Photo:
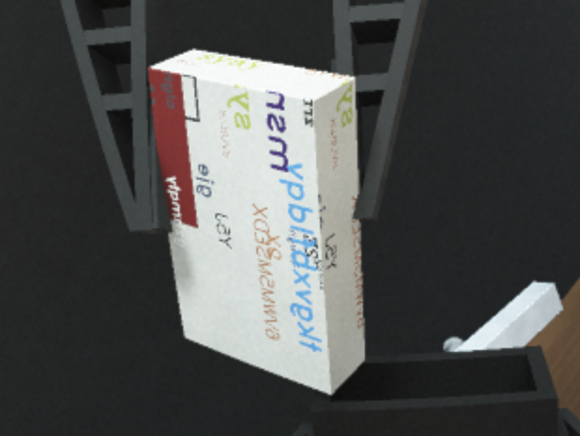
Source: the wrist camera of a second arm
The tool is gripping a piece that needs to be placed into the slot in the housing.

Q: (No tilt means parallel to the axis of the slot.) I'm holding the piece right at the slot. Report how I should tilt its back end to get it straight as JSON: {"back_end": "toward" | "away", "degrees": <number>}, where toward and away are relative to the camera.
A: {"back_end": "away", "degrees": 11}

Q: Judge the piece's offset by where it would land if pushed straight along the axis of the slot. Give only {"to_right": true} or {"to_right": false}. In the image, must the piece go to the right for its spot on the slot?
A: {"to_right": true}

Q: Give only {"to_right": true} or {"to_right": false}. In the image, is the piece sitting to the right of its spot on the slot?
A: {"to_right": false}

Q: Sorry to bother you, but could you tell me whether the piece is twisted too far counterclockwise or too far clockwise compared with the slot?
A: Clockwise

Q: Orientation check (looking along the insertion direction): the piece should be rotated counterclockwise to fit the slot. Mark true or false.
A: True

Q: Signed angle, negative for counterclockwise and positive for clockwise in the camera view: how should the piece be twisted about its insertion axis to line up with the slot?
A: -28°

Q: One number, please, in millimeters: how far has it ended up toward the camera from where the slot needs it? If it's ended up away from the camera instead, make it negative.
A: -6 mm

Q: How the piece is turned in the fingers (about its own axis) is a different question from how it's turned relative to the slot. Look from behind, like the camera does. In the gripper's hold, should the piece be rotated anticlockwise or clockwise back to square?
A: It should be rotated anticlockwise by 29 degrees.

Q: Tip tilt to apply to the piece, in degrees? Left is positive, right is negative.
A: -2°

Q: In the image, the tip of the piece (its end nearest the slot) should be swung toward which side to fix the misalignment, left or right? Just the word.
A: right

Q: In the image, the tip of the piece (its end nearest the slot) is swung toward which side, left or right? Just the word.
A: left
